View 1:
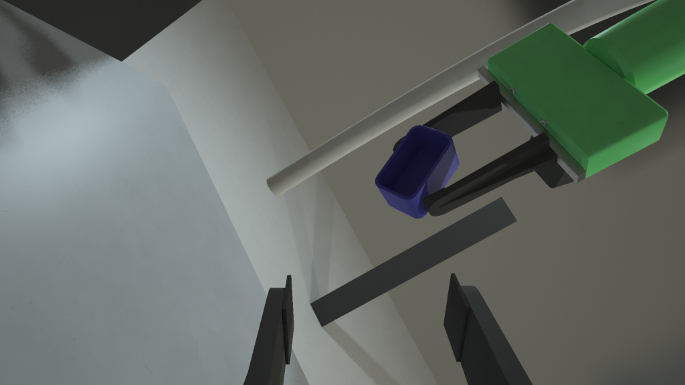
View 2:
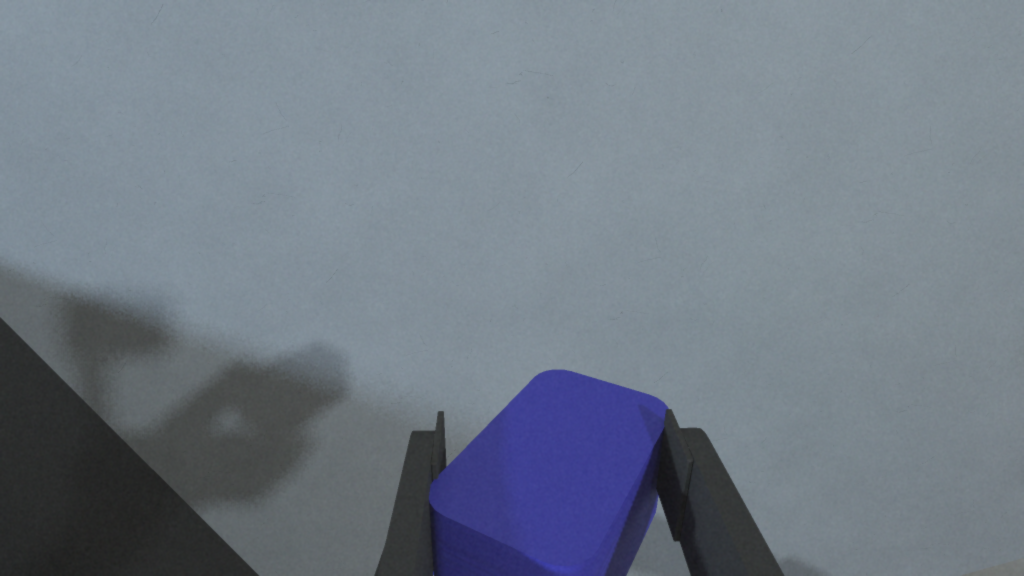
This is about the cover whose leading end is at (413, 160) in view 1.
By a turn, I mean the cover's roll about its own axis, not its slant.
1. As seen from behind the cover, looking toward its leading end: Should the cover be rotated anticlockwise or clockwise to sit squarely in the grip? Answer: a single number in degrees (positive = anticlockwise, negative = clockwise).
31
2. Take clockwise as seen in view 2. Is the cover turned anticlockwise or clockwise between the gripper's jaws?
Clockwise
